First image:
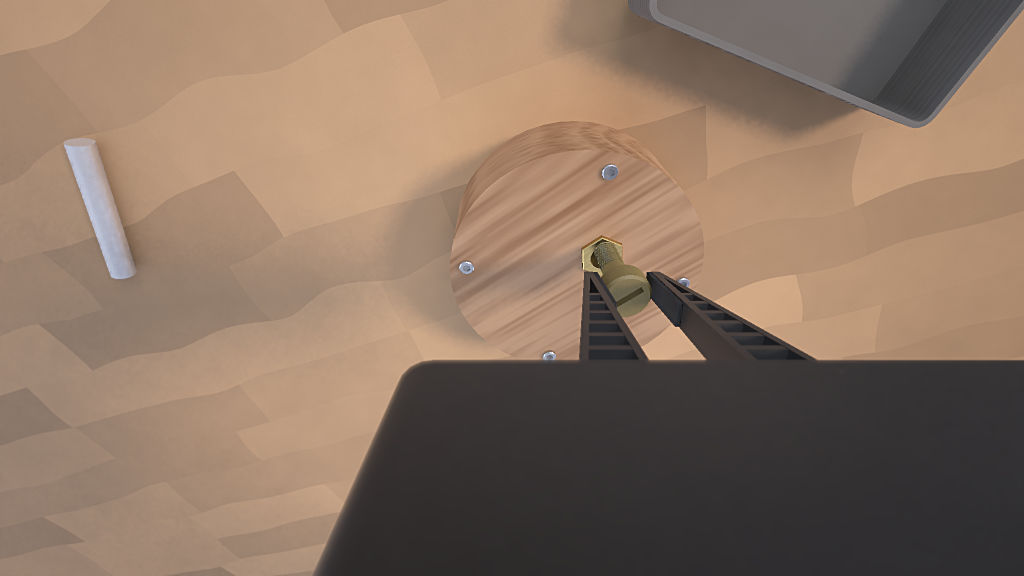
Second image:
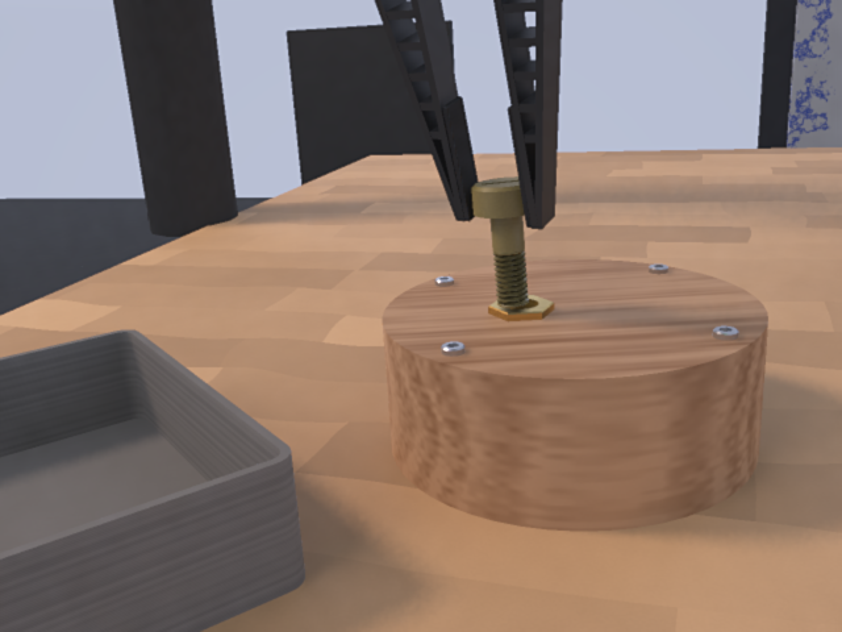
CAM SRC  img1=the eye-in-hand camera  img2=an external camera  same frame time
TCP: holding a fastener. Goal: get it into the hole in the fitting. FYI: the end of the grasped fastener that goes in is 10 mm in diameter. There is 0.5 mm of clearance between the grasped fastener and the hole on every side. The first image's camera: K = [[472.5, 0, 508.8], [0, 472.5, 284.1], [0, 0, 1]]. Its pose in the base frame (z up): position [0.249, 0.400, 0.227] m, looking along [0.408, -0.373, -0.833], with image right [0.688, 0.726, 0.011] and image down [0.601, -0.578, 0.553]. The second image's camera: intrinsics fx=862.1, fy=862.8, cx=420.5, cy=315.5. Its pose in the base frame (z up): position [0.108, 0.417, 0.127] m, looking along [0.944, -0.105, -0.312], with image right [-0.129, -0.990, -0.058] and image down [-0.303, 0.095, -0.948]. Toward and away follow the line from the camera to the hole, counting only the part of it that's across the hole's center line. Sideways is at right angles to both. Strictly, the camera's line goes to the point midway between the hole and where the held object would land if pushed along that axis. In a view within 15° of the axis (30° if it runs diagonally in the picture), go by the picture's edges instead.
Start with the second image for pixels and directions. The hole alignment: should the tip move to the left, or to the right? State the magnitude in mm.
Right, 2.5 mm

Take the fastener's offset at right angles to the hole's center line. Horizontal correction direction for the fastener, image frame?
right

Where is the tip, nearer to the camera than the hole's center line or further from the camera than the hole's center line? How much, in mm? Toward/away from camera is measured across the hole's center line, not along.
Nearer, 3.5 mm

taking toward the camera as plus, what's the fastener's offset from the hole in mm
+3.5 mm

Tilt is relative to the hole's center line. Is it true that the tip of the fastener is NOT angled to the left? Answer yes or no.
yes
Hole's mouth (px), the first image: (602, 258)
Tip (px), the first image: (605, 251)
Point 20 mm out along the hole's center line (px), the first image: (611, 282)
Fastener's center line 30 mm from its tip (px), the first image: (622, 288)
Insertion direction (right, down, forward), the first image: [-0.01, -0.55, 0.83]
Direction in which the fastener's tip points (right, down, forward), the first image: [-0.05, -0.53, 0.85]
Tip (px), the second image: (512, 303)
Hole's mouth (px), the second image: (521, 303)
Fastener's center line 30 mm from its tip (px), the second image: (505, 206)
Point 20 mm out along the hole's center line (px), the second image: (519, 240)
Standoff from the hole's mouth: 1.3 mm
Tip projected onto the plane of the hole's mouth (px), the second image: (513, 307)
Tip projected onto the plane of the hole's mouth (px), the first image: (604, 249)
